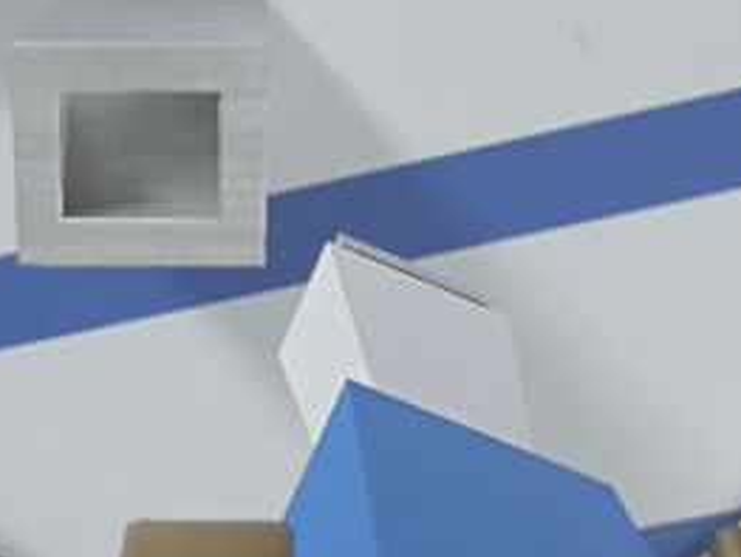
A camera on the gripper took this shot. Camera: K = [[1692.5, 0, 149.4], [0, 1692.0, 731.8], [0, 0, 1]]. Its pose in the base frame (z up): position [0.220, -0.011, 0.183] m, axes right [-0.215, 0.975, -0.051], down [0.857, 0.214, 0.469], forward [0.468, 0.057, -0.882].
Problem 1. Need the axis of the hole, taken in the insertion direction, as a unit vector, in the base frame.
[0.00, 0.00, -1.00]

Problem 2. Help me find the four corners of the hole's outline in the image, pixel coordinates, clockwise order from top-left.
[58, 93], [219, 93], [218, 219], [61, 218]

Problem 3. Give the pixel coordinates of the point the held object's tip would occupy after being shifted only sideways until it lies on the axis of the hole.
[127, 191]

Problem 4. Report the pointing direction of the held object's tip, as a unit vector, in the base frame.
[0.00, 0.00, -1.00]

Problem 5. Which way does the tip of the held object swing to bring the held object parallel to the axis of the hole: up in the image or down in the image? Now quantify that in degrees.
0°

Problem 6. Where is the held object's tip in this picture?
[385, 312]

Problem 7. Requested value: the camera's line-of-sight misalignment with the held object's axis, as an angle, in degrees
15°

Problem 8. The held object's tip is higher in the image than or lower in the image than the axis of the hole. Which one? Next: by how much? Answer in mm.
lower, 8.3 mm

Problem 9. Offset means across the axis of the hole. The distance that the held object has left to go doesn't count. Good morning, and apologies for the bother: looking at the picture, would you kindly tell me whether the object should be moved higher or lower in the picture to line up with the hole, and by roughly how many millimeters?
Higher, by 8.3 mm

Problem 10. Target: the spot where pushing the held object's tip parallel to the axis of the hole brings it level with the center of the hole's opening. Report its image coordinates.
[372, 267]

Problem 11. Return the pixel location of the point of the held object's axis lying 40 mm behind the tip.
[440, 504]

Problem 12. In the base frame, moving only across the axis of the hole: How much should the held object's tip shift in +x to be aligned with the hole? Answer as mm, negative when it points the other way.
-4.1

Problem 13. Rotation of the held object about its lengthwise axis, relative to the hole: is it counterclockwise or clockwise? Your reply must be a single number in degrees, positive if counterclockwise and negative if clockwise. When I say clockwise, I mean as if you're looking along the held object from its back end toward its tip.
-22

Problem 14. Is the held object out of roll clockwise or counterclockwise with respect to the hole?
clockwise

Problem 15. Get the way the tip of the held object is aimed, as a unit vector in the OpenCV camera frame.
[0.05, -0.47, 0.88]
